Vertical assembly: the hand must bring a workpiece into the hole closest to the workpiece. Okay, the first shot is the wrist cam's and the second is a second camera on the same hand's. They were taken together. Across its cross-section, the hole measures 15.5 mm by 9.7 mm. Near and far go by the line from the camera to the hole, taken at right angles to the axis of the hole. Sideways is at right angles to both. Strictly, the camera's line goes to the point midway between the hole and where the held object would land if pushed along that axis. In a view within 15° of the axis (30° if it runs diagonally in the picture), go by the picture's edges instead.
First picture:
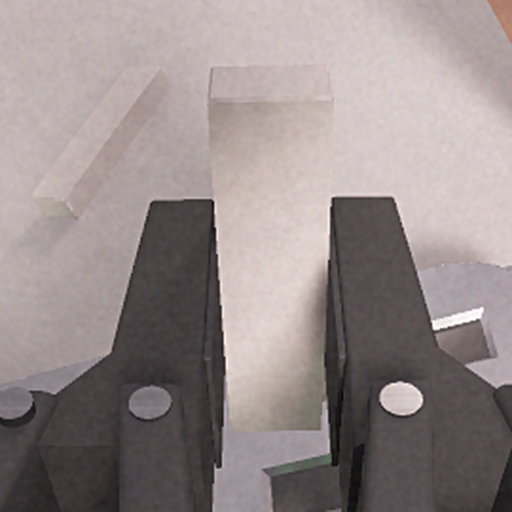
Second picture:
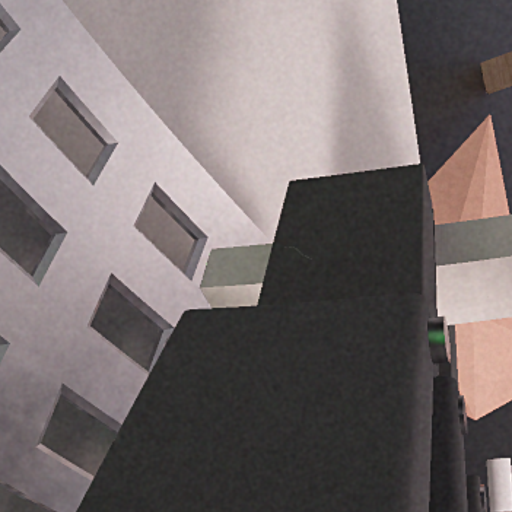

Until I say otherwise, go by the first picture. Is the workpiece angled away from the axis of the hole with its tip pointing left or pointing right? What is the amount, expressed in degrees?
left, 19 degrees
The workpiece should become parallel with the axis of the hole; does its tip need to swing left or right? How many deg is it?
right, 19 degrees
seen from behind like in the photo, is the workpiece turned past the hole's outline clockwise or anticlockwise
clockwise
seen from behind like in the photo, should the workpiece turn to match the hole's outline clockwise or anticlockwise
anticlockwise
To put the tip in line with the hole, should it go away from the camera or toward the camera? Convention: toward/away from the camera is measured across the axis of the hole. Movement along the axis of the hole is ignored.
toward
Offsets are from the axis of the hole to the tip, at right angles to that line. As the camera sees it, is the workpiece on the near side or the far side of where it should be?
the far side
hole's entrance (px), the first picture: [310, 487]
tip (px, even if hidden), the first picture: [275, 411]
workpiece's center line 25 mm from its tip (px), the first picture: [274, 299]
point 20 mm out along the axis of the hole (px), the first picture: [277, 433]
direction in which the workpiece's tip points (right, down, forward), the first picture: [0.03, 0.71, 0.71]
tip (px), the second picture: [219, 296]
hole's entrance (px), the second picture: [133, 327]
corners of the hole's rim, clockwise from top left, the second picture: [113, 282], [168, 329], [153, 371], [94, 325]
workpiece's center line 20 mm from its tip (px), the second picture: [333, 287]
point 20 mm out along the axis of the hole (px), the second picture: [210, 314]
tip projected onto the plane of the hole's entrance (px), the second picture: [140, 311]
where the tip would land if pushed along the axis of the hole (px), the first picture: [309, 469]
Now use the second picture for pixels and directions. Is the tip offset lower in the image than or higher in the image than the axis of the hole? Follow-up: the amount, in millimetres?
higher, 2.7 mm
